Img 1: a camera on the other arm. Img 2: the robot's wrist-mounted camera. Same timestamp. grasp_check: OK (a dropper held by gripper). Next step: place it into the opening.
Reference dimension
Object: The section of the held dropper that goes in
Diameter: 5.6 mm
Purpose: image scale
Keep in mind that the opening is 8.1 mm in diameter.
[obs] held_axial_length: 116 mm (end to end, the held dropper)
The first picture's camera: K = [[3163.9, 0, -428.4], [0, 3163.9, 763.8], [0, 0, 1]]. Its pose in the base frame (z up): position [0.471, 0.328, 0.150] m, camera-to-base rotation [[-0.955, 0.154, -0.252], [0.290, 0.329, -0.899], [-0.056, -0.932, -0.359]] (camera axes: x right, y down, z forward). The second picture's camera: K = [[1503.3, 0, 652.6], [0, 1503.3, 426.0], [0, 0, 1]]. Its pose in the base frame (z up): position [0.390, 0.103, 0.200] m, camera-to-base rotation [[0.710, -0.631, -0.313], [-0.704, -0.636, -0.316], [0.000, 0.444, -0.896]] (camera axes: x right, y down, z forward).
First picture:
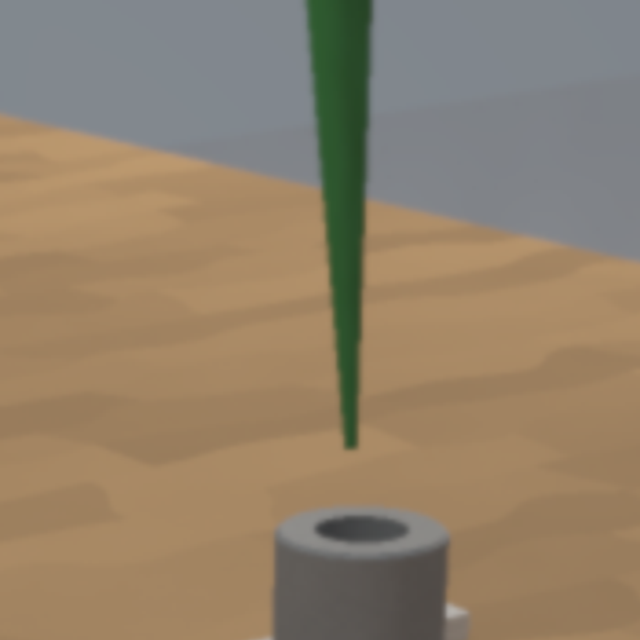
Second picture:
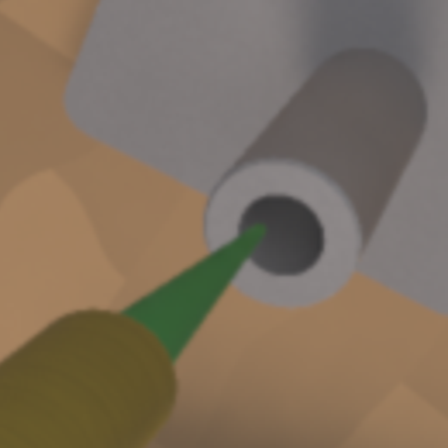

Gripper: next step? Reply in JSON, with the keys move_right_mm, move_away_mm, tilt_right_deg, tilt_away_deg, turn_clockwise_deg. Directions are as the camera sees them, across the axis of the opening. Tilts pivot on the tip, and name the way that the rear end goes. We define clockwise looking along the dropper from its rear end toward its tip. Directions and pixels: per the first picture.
{"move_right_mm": 1.1, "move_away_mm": 3.2, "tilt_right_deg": 3, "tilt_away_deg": 6, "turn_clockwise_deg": 0}
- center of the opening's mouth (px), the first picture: (361, 529)
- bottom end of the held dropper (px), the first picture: (350, 447)
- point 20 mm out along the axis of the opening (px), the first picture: (369, 302)
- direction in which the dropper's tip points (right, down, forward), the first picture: [0.13, 0.89, 0.44]
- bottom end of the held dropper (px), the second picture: (259, 229)
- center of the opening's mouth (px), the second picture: (281, 235)
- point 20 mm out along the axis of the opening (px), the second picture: (227, 317)
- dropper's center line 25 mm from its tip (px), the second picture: (182, 303)
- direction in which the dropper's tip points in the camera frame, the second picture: [-0.02, -0.34, 0.94]
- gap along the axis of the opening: 8 mm
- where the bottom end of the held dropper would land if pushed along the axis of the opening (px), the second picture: (280, 200)
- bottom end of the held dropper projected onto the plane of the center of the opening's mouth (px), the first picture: (347, 540)
